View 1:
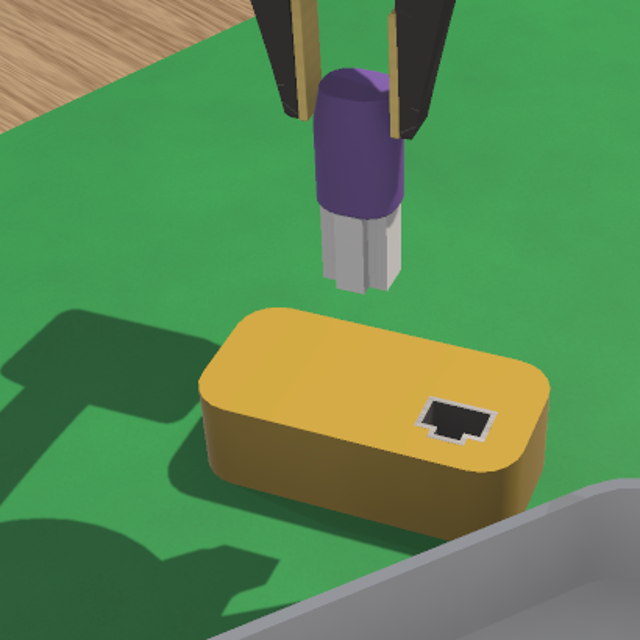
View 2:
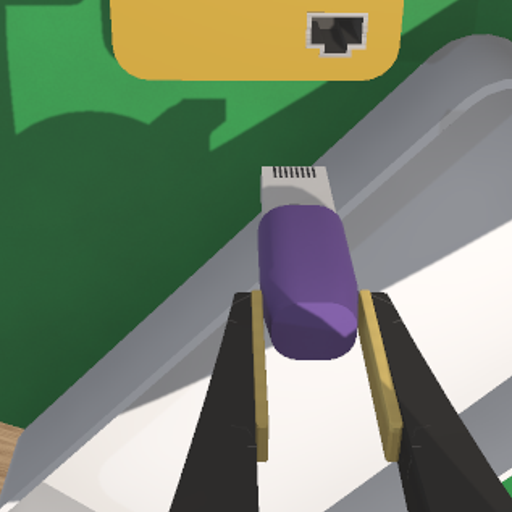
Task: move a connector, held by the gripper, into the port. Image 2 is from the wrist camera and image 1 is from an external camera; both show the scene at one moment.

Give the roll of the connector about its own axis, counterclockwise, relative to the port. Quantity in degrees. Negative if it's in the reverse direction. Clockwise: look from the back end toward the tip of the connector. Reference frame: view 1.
0
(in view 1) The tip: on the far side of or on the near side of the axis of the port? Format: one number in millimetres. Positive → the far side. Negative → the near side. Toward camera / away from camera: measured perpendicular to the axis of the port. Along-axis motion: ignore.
-7.8
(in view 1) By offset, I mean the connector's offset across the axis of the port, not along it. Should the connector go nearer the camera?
No
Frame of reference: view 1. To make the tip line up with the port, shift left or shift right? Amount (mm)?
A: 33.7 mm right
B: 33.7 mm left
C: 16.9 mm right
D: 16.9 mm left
C
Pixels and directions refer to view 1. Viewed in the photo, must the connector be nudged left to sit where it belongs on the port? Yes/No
No
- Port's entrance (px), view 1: [456, 418]
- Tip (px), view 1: [362, 274]
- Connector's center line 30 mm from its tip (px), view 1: [358, 117]
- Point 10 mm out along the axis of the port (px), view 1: [457, 379]
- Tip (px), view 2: [292, 181]
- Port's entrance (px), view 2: [336, 30]
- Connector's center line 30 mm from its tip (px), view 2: [309, 301]
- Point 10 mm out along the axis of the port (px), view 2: [343, 48]
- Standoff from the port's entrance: 40.4 mm
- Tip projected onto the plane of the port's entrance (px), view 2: [278, 81]
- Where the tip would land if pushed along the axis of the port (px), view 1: [368, 447]
